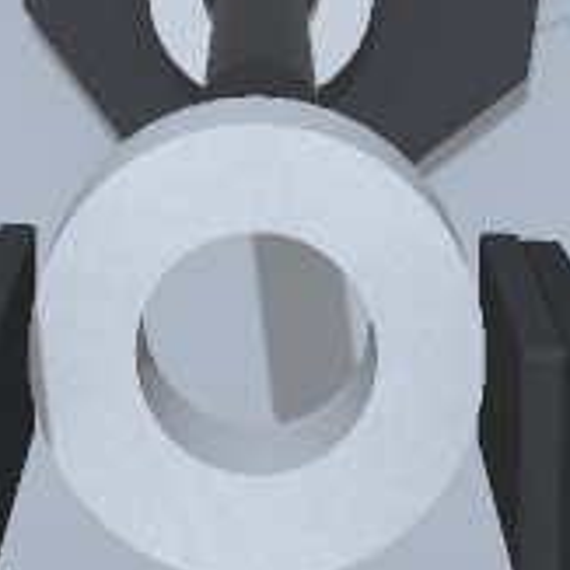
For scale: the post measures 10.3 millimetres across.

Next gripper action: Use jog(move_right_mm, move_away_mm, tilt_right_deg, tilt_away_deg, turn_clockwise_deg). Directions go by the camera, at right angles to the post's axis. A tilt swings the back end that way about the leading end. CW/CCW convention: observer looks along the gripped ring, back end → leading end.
jog(0.1, 0.1, 0, 0, 0)
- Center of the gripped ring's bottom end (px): [256, 311]
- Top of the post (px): [259, 119]
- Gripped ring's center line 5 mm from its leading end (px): [256, 344]
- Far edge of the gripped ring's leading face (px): [254, 528]
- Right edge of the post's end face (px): [319, 120]
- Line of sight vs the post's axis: 15.2°
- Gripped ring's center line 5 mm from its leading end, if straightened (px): [256, 344]
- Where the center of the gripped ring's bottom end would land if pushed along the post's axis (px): [258, 118]
